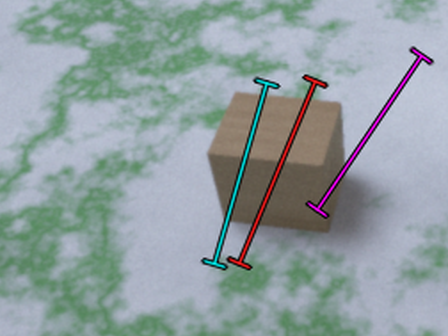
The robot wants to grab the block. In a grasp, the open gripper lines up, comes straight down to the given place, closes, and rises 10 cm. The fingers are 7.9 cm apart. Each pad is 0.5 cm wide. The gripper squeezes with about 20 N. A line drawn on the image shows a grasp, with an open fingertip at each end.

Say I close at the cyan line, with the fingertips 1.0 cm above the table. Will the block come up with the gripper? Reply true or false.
true
